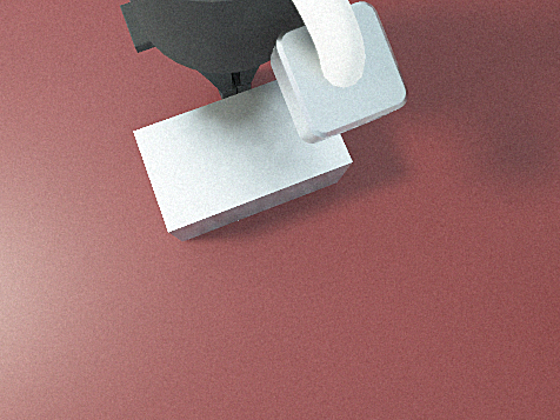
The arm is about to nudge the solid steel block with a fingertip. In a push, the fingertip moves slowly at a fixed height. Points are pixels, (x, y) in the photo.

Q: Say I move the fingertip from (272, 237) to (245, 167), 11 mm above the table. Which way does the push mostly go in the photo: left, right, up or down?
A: up

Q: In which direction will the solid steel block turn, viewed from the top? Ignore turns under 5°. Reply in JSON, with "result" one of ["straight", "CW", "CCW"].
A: {"result": "straight"}
